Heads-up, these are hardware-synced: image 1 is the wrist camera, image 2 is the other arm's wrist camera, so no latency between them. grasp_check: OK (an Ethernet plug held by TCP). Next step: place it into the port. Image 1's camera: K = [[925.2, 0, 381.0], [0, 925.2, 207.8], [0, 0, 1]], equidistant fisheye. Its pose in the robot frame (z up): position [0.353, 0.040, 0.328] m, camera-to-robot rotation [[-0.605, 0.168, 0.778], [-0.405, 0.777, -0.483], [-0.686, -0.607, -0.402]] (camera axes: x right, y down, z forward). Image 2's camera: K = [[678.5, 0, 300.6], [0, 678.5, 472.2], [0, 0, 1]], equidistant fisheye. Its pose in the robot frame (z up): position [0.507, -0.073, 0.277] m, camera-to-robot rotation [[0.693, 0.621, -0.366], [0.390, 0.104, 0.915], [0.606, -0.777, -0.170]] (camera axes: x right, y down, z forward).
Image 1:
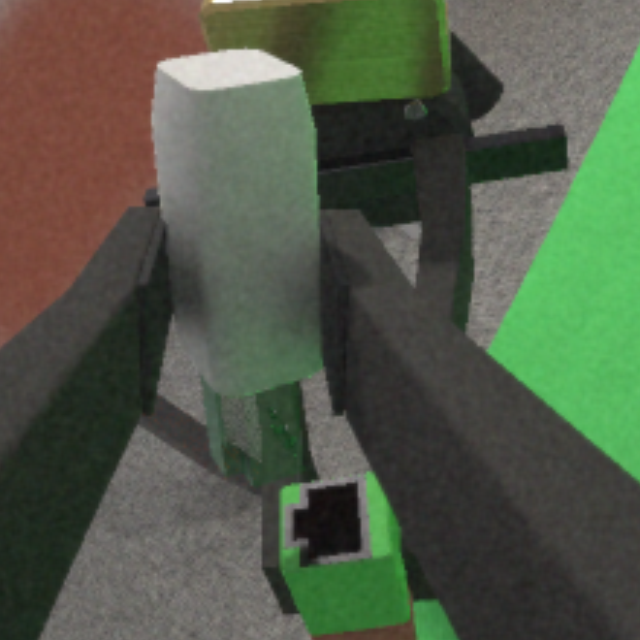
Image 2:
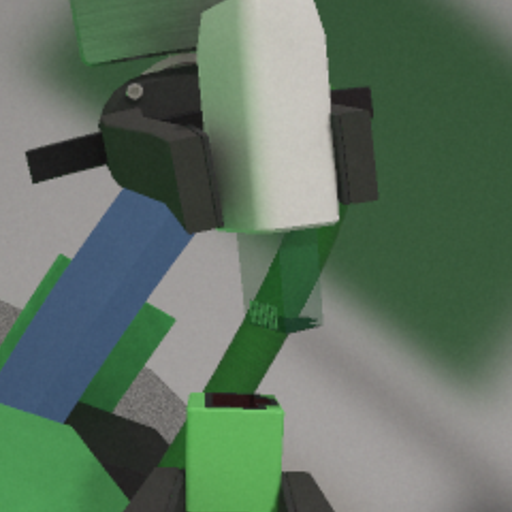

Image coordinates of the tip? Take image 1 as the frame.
[259, 455]

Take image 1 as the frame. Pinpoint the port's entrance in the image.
[334, 519]

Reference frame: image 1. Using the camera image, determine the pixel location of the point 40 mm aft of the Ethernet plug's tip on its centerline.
[231, 147]

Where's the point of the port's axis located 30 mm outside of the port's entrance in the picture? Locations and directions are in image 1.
[280, 351]

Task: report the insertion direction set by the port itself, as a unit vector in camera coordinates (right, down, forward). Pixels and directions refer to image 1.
[0.16, 0.83, 0.53]

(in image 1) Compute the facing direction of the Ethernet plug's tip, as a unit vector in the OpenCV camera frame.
[0.01, 0.92, 0.39]

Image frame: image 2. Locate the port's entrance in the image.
[234, 400]

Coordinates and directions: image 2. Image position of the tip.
[283, 324]

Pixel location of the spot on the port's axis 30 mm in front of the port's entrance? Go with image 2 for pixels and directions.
[244, 207]

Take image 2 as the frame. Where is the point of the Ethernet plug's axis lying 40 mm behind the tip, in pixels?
[260, 60]

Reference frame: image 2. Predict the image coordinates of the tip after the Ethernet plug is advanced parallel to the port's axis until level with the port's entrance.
[279, 404]

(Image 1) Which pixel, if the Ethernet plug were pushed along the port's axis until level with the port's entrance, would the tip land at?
[282, 515]

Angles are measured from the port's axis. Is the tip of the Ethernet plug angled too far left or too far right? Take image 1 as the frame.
Too far left

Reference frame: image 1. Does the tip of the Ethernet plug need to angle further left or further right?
Further right

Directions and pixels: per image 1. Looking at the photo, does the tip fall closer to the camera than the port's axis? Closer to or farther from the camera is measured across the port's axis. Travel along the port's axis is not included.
no

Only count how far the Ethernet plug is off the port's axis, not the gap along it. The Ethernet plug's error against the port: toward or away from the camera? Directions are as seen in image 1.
Away

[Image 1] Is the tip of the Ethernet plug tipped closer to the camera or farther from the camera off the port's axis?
closer

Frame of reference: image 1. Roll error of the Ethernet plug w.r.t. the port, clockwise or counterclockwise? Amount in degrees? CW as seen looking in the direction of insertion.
counterclockwise, 26.4°

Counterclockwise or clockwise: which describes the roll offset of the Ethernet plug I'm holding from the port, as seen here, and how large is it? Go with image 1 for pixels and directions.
Counterclockwise, 26.4°.

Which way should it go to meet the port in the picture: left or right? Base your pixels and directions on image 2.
Left

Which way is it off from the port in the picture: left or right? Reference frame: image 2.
Right
